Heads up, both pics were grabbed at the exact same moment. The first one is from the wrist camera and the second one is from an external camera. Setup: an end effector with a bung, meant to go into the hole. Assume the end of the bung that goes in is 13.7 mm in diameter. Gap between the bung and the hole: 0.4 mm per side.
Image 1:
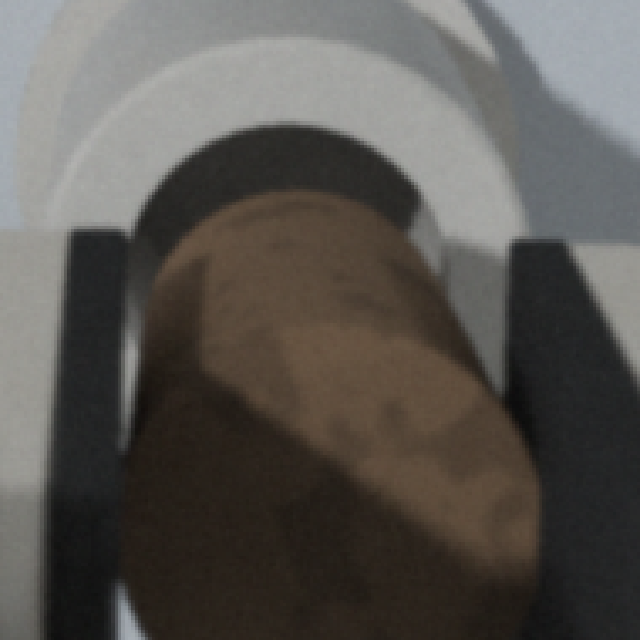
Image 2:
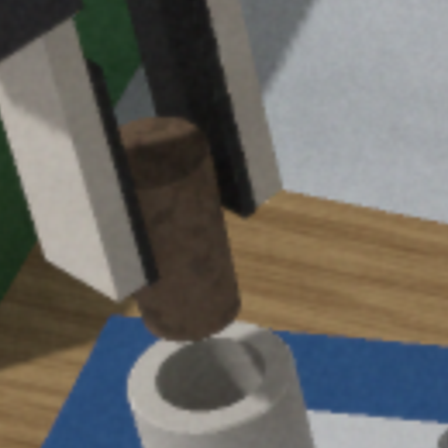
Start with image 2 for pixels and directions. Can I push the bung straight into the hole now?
Yes. It's lined up and straight, so push it straight in.
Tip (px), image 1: (296, 343)
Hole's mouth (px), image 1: (286, 285)
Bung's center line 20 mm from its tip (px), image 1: (321, 490)
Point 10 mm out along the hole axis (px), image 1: (295, 344)
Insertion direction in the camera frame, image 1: [0.00, -0.09, 1.00]
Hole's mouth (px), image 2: (210, 374)
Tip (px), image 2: (191, 309)
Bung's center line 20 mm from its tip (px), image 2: (158, 185)
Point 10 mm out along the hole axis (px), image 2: (194, 315)
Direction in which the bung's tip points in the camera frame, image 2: [0.05, 0.66, 0.75]
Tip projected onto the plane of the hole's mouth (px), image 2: (208, 373)
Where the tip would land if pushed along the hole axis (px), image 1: (286, 279)
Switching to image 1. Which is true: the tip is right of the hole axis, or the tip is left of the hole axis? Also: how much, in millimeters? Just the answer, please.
0.0 mm
